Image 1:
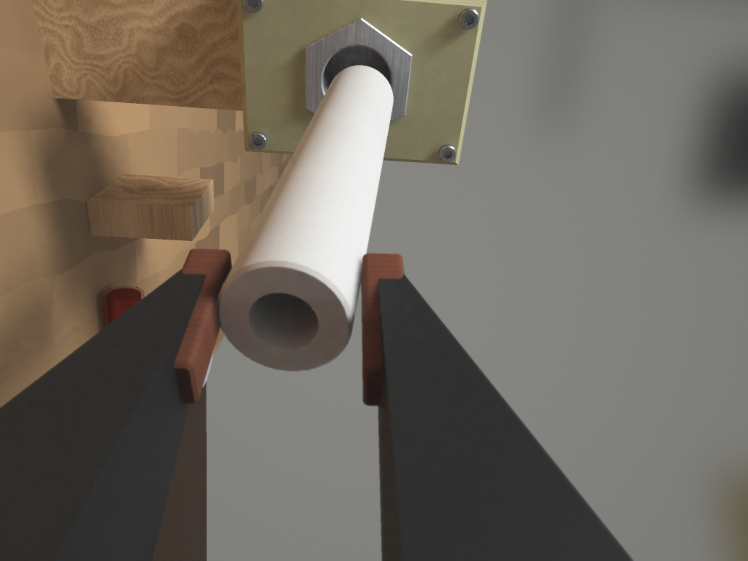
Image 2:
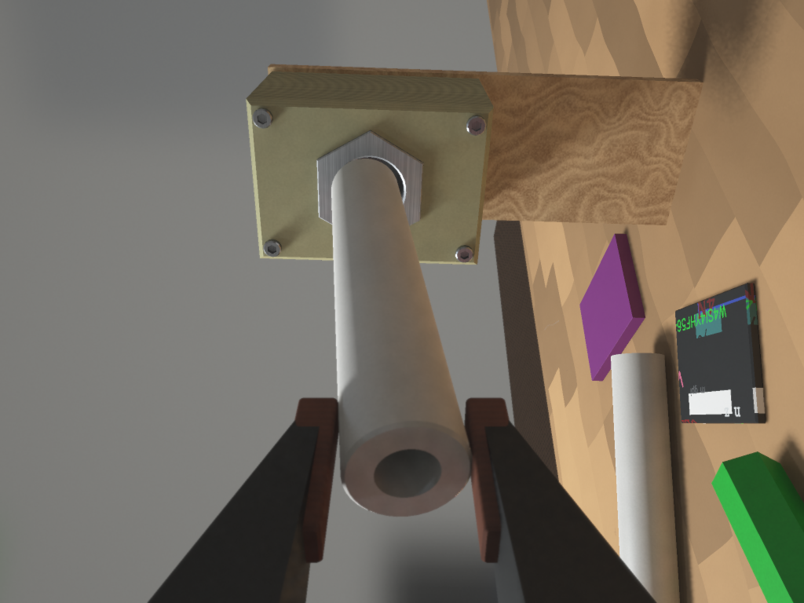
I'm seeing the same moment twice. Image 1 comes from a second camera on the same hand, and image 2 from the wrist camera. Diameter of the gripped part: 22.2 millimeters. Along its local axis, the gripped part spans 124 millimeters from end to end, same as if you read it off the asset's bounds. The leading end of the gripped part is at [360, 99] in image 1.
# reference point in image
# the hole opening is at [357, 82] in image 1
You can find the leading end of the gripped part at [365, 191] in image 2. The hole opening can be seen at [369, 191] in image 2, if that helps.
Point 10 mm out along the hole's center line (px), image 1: [357, 91]
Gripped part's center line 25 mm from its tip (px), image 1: [352, 123]
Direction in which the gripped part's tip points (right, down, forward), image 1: [0.08, -0.54, 0.84]
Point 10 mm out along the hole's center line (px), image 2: [368, 201]
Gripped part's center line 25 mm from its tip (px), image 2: [369, 222]
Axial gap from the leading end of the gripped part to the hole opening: 8 mm
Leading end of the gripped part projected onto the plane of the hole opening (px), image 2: [366, 182]
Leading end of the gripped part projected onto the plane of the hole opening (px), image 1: [360, 91]

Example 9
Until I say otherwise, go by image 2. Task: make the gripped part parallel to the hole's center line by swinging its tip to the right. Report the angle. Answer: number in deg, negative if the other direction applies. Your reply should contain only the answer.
6

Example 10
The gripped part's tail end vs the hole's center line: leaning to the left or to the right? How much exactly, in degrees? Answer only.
6° right

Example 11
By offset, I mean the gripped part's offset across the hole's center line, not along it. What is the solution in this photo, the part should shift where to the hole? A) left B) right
B

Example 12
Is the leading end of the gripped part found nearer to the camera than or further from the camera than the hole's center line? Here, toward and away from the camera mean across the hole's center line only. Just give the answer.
Nearer

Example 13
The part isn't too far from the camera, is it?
No, it isn't.

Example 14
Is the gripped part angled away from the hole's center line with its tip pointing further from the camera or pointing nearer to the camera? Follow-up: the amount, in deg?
1° nearer

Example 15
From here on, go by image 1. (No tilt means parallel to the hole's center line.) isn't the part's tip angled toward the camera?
no

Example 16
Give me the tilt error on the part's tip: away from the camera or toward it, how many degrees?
Away from the camera, 2°
